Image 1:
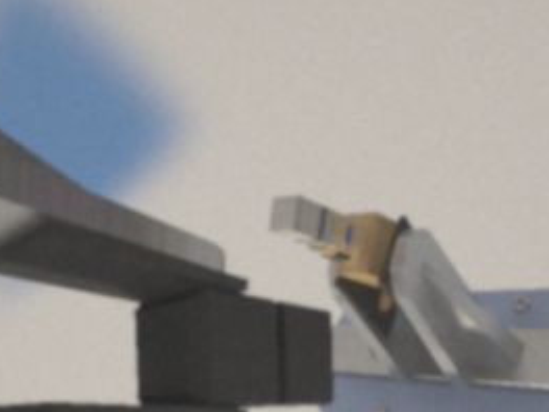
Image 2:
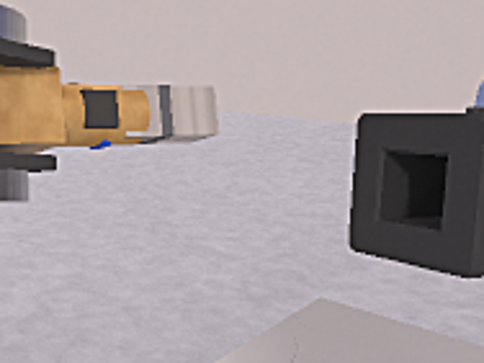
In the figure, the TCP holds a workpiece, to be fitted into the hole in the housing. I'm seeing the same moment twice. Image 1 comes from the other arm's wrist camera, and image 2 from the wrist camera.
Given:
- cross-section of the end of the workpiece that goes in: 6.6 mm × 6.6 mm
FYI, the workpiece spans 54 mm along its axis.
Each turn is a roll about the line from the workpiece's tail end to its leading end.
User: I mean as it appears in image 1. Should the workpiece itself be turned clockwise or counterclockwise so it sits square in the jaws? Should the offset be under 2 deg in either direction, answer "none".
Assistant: Counterclockwise
